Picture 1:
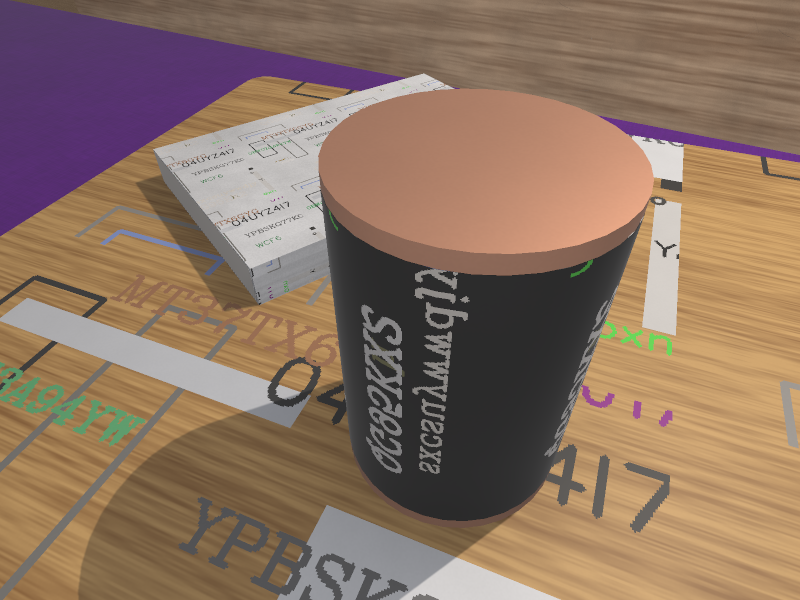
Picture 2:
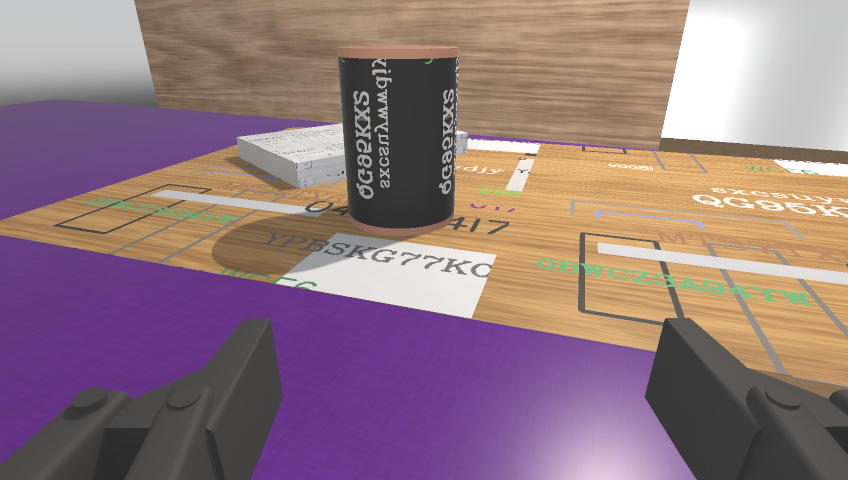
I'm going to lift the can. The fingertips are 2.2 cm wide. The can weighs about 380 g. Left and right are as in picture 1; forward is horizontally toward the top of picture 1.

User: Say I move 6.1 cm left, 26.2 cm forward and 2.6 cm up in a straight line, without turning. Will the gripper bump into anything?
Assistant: Yes
